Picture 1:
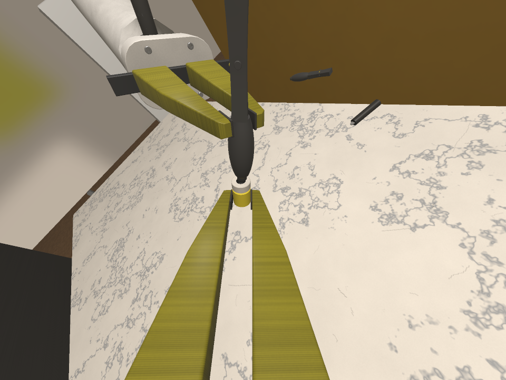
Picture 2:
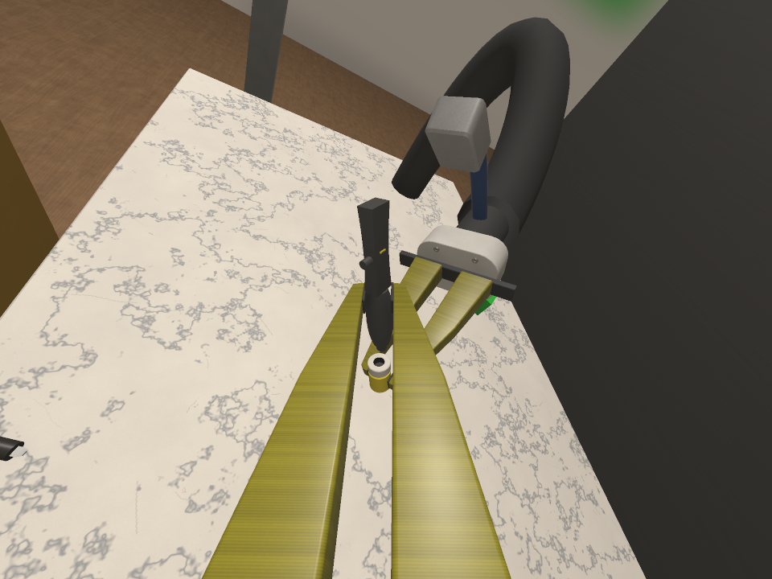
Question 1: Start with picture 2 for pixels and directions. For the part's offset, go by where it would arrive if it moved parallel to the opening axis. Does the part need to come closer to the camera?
Yes.

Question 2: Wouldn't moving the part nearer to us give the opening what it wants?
Yes

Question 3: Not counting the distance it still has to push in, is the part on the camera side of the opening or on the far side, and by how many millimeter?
On the far side, 5.1 mm.

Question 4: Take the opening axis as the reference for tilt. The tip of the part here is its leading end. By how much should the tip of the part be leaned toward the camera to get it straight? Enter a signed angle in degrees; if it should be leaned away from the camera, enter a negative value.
-2.0°

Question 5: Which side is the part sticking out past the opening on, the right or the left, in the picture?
right
